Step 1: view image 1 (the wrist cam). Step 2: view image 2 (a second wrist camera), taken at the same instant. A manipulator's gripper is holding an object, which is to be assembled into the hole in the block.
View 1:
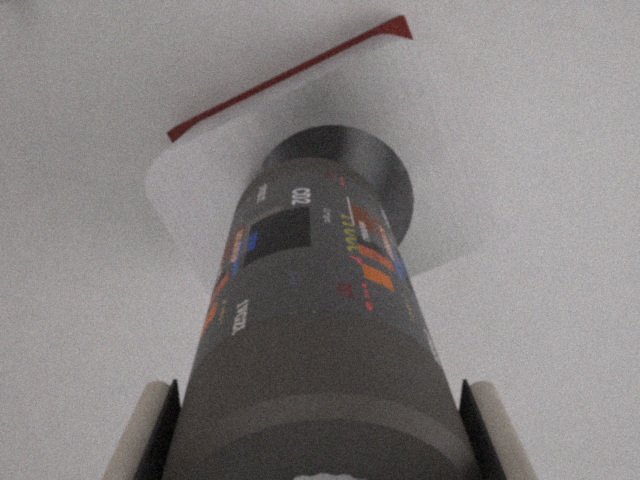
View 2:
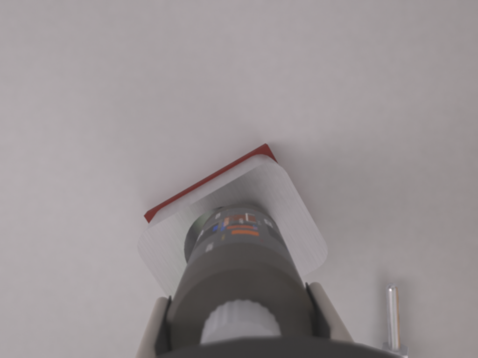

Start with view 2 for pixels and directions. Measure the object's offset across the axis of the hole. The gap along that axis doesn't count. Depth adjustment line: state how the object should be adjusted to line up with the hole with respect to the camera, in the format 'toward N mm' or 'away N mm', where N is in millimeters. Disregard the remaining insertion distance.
away 4.6 mm

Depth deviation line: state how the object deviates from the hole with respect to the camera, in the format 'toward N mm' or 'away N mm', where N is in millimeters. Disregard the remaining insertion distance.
toward 4.6 mm

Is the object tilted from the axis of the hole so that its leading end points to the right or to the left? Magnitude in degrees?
right, 2°

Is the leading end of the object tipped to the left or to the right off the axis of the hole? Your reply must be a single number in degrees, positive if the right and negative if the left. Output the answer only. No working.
2

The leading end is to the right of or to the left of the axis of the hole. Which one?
right

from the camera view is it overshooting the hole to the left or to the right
to the right

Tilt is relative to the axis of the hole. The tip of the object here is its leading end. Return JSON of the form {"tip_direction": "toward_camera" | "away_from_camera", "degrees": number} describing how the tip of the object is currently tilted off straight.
{"tip_direction": "away_from_camera", "degrees": 3}

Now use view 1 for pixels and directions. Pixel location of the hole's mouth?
(332, 206)

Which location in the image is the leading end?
(309, 227)

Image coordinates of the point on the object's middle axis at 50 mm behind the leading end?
(314, 332)

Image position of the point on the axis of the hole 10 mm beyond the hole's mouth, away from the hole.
(332, 219)

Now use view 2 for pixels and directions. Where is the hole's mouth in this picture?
(228, 249)

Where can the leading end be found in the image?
(240, 243)

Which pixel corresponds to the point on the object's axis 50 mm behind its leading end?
(240, 279)

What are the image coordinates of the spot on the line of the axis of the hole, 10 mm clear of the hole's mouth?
(228, 256)

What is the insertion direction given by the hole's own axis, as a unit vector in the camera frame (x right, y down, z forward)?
[-0.04, -0.16, 0.99]

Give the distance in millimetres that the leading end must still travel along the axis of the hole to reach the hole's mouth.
5.4 mm

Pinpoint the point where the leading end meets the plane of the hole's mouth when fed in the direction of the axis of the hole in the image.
(239, 240)

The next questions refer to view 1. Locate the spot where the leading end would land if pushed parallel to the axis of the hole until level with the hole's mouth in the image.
(309, 221)
